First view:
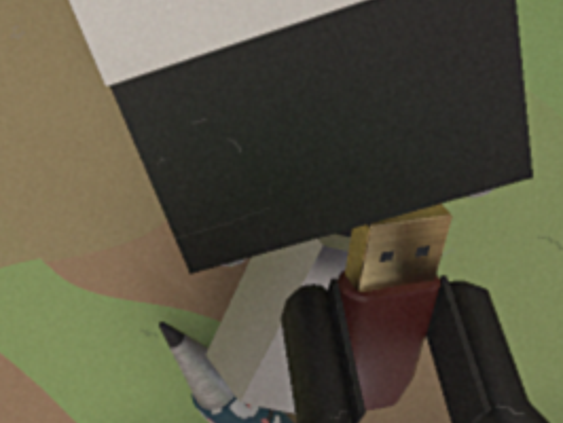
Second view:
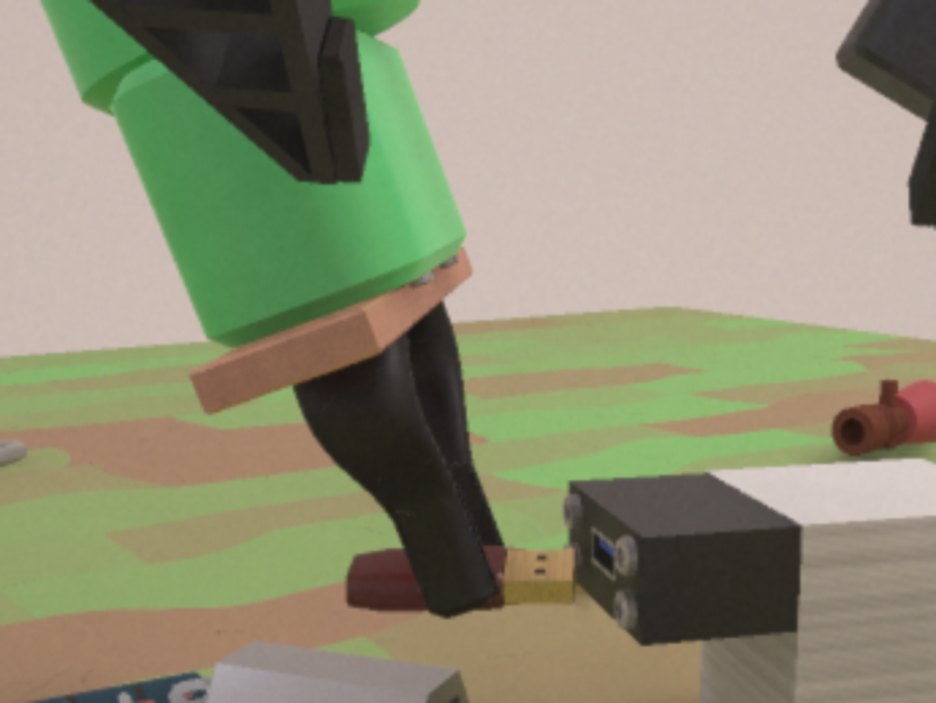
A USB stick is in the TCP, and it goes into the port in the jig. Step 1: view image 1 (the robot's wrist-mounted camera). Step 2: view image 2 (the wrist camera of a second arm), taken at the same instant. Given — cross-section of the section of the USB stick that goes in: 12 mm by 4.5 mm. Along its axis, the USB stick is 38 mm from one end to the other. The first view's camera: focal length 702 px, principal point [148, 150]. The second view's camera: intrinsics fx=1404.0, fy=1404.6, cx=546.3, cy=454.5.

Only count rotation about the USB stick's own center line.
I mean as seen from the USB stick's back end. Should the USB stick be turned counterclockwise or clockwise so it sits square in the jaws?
Counterclockwise

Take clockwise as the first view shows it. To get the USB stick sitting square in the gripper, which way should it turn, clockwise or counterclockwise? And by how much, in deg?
Clockwise, 10°

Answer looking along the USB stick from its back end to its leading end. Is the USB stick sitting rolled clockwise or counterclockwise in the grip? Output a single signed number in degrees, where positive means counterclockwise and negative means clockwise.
-10

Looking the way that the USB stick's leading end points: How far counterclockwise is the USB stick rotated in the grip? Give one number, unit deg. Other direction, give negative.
-10
